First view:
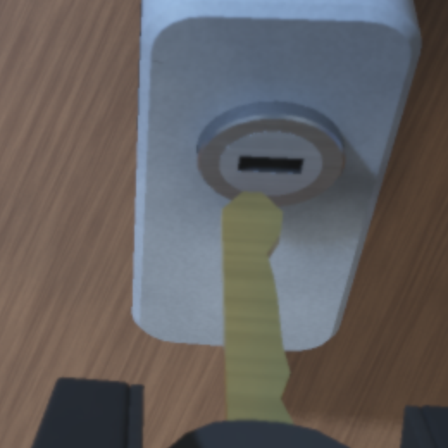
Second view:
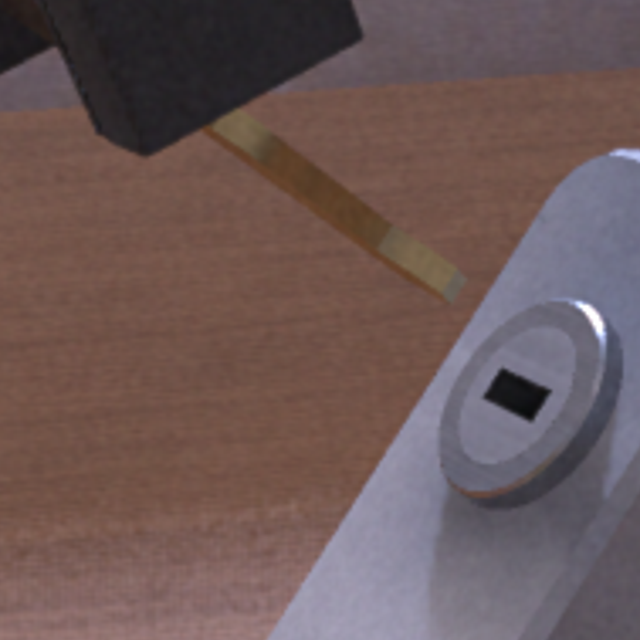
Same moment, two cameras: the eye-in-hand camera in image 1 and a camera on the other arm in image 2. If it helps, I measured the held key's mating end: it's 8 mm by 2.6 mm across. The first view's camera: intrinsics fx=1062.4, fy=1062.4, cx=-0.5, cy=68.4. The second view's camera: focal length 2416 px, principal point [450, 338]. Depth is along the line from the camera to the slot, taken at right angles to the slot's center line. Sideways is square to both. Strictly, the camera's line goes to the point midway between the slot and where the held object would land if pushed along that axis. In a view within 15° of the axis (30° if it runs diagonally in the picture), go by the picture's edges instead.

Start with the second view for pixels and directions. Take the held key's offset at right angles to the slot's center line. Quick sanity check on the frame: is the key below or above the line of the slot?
Above

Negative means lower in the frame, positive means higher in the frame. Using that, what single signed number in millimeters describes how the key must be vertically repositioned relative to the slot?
-4.2 mm

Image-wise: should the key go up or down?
Down

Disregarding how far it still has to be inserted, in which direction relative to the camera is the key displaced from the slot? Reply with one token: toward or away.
away

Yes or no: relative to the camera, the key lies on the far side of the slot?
Yes
